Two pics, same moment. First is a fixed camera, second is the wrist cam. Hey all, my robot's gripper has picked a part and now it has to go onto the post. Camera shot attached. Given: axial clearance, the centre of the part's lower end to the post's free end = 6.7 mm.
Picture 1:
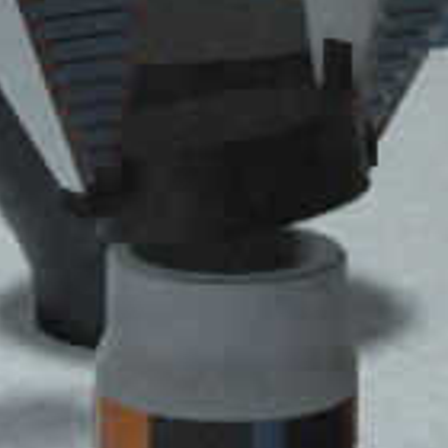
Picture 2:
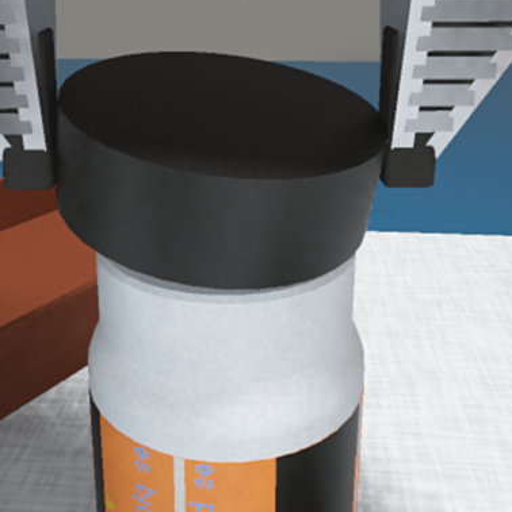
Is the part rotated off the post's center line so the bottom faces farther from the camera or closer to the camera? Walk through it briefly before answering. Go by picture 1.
If it were straight, the part would be seen about 76° from end-on
It's seen about 78° from end-on
Its top leans 78 - 76 = 2° farther from the camera, so its bottom points closer to the camera
So: closer

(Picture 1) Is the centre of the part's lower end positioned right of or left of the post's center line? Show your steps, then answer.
Bottom at (233, 207), post at (226, 248)
Gap along the axis ≈ 6.7 mm
Pushed straight on, it lands at (233, 245)
Its miss has a component of 6.7 px right
Scale that way ≈ 5.88 px/mm
Offset = 6.7 / 5.88 = 1.1 mm
So: right

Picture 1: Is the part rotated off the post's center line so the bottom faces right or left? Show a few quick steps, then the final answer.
Bottom at (233, 207)
10 mm back along its center line: (223, 151)
If it were straight, that would be at (234, 150)
The difference has a component of 10.9 px left
At about 5.92 px/mm, that's 10.9 / 5.92 = 1.8 mm
Its top leans asin(1.8 / 10) = 10° that way, so its bottom points right
So: right

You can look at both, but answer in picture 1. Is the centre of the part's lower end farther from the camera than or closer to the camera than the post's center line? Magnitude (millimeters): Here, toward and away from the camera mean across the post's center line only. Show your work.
Picture 1: bottom at (233, 207), post at (226, 248)
Picture 2: bottom at (212, 196), post at (225, 234)
Let g be the gap along the axis, d the offset away from picture 1's camera, and s the offset to the right in picture 1
s ≈ 1.1 mm
In picture 1 it looks 6.9 mm out along the axis: 0.97 g + 0.26 d = 6.9
In picture 2 it looks -2.0 mm across the axis (right is positive): -0.61 d - 0.79 s = -2.0
Solving: g = 6.6 mm, d = 1.9 mm
So: 1.9 mm farther

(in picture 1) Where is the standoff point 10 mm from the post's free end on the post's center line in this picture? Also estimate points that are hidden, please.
(227, 191)

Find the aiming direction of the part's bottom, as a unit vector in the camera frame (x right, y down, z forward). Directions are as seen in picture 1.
[0.19, 0.96, 0.18]

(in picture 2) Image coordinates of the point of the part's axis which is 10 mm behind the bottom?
(220, 138)

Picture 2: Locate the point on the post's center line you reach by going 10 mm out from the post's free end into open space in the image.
(225, 174)

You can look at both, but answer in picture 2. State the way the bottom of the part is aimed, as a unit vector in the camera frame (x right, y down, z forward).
[-0.11, 0.91, 0.40]

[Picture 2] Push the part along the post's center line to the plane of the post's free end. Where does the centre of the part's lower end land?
(212, 236)
